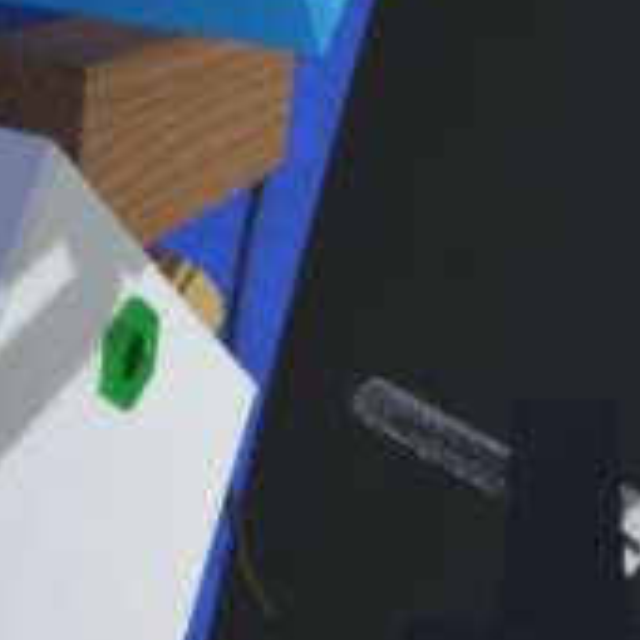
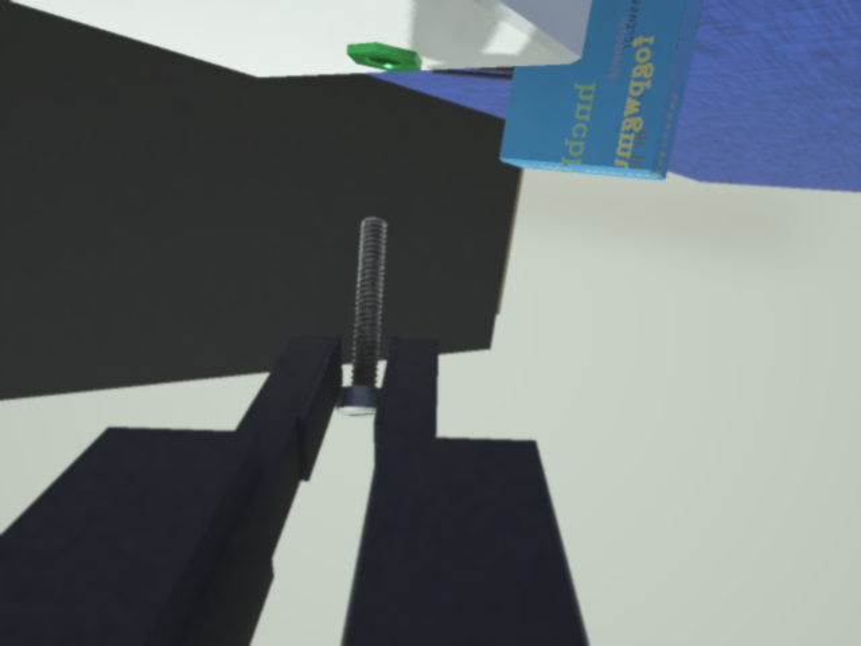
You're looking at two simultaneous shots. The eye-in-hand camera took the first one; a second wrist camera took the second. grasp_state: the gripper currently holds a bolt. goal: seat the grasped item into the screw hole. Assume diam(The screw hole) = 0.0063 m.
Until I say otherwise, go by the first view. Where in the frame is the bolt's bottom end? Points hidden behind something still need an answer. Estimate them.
(369, 397)
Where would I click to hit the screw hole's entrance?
(136, 356)
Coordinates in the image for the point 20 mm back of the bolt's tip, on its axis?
(499, 471)
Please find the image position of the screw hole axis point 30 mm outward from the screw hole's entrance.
(373, 414)
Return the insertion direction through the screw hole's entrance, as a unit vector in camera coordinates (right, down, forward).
[-0.98, -0.19, 0.11]
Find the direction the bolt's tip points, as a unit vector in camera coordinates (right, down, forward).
[-0.77, -0.30, 0.56]
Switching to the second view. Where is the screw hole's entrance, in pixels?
(384, 62)
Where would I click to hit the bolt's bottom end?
(374, 222)
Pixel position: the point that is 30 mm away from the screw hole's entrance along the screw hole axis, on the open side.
(365, 226)
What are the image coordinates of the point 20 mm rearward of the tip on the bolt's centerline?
(368, 320)
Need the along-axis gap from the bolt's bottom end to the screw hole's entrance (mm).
29.1 mm
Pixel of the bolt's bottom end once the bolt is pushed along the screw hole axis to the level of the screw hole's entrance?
(393, 65)
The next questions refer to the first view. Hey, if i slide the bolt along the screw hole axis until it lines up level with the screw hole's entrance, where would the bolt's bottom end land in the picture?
(139, 341)
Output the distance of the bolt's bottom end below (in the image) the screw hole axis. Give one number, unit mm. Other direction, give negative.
-1.8
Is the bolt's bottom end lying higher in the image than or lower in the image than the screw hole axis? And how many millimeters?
Higher, 1.8 mm
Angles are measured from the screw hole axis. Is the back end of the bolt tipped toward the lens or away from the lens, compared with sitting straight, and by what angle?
Toward the lens, 26.4°
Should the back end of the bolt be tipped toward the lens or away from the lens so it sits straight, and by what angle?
Away from the lens, 26.4°
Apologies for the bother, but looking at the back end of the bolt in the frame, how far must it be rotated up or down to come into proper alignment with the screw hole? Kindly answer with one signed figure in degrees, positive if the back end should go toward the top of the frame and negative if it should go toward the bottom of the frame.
+13.6°
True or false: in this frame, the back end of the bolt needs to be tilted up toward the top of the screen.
True
